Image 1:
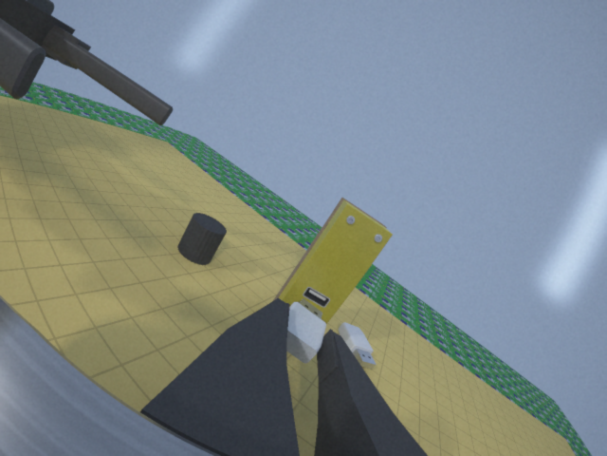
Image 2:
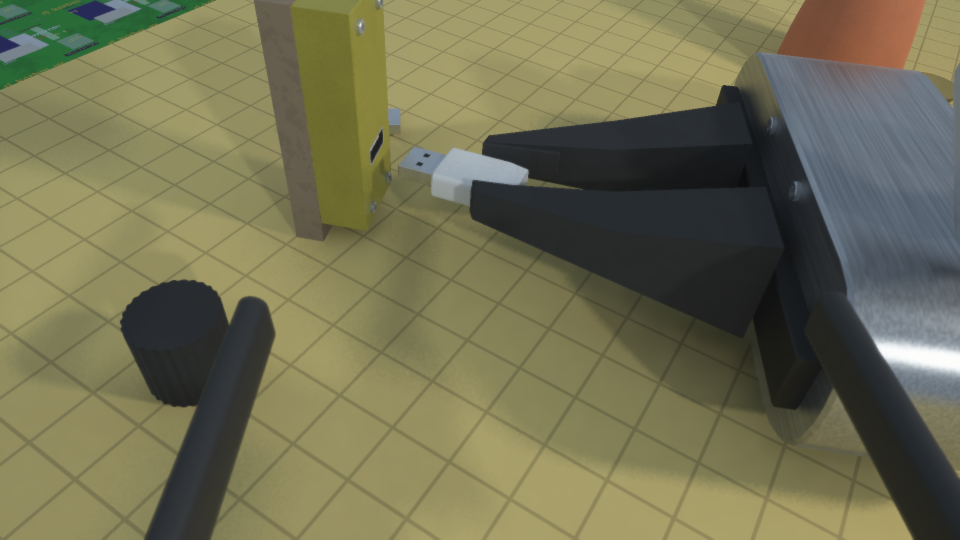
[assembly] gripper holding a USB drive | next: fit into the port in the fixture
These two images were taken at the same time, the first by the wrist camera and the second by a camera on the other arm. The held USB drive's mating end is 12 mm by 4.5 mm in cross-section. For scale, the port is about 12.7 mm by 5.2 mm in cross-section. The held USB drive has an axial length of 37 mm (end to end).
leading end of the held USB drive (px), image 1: (310, 308)
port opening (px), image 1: (316, 297)
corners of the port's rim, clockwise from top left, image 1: (308, 287), (329, 299), (324, 307), (303, 295)
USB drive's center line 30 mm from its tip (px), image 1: (298, 337)
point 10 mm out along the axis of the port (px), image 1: (316, 306)
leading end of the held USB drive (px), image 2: (406, 161)
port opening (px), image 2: (376, 145)
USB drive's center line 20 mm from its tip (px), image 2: (466, 177)
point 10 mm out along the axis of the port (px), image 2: (408, 150)
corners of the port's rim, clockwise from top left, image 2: (382, 127), (383, 141), (370, 164), (369, 150)
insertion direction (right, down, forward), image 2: [-0.98, -0.17, 0.09]
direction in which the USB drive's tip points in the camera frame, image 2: [-0.94, -0.28, 0.21]
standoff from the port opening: 9.8 mm
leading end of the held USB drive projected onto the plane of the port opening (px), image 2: (375, 156)
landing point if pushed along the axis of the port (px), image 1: (310, 299)

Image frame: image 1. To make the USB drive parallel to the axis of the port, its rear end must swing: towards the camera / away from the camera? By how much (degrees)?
away, 5°

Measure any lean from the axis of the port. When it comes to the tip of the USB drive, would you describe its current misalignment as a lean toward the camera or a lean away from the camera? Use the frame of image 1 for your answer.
Away

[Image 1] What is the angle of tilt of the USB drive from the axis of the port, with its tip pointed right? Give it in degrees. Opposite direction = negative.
8

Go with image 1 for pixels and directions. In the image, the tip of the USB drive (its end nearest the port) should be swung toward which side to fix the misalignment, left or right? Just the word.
left
